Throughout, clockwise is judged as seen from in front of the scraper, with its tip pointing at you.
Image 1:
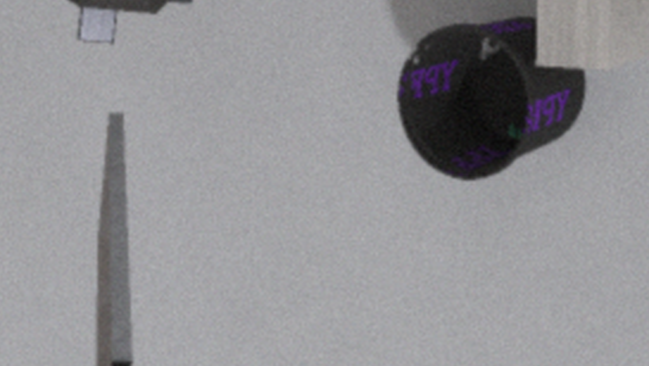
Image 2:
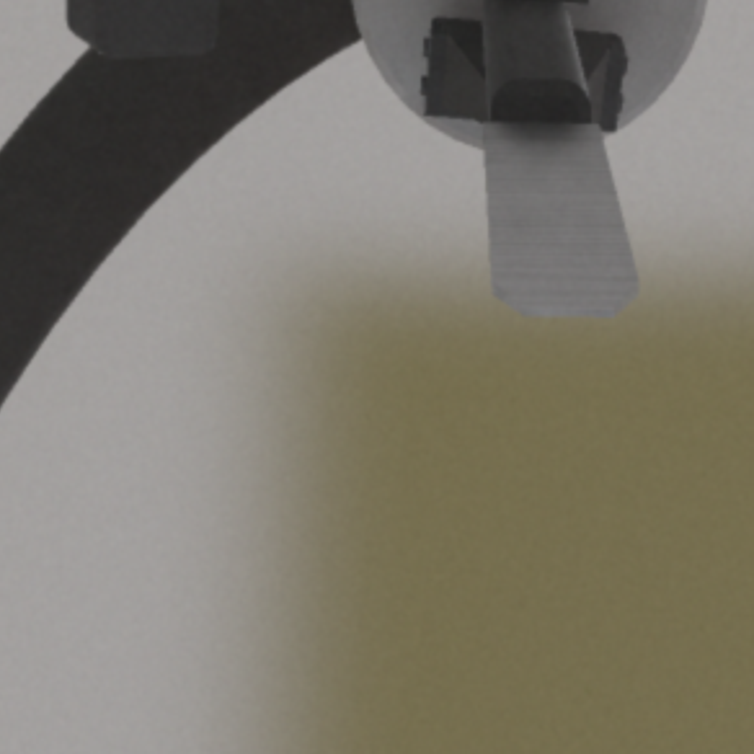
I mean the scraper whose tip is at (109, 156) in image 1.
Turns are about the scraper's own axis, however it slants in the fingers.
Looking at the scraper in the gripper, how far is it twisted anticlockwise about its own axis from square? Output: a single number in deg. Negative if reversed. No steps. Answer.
4.2
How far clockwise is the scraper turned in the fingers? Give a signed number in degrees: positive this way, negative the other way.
-4.2
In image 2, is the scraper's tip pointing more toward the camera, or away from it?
toward
